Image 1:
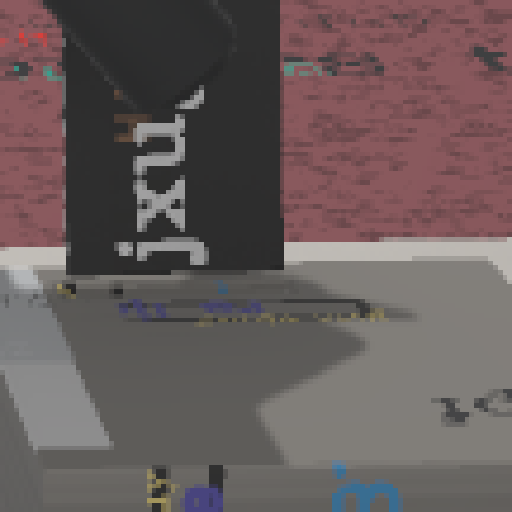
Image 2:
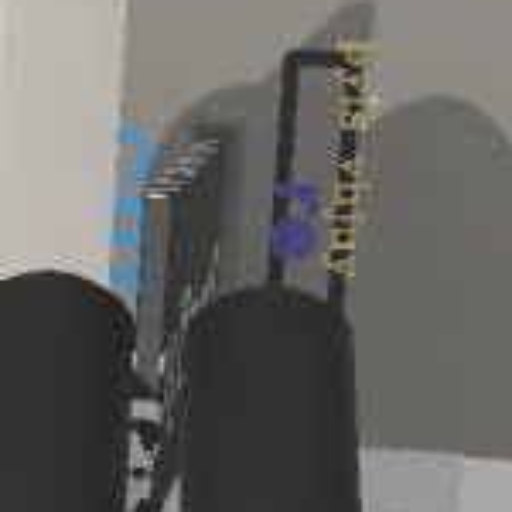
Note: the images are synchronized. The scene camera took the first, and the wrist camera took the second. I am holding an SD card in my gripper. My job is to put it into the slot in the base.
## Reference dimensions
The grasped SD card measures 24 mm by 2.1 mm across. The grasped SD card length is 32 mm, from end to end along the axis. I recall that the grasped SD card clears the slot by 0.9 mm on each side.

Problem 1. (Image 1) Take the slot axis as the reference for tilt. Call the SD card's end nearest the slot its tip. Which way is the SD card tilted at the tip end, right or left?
Right
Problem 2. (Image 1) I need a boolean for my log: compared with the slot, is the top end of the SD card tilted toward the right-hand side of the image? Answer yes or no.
no
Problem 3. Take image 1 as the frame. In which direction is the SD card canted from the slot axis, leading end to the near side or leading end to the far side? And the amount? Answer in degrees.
9° to the near side
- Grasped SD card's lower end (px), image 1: (174, 272)
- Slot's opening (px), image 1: (173, 287)
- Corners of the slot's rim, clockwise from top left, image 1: (55, 284), (284, 279), (291, 290), (60, 295)
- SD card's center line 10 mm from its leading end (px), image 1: (173, 183)
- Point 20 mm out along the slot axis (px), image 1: (177, 113)
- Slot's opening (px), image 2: (207, 273)
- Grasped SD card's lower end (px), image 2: (205, 275)
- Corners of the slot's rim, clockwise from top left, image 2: (195, 125), (240, 127), (218, 419), (175, 416)
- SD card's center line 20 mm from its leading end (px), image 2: (171, 327)
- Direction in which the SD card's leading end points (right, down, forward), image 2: [0.16, -0.12, 0.98]
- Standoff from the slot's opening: 1.6 mm
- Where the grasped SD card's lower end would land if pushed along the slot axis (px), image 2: (204, 271)
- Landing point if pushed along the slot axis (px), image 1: (174, 286)
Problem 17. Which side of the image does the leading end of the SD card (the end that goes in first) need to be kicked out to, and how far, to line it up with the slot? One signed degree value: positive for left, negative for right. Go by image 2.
9°
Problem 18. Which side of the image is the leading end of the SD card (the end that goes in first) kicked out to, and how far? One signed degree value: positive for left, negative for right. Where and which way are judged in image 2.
-9°
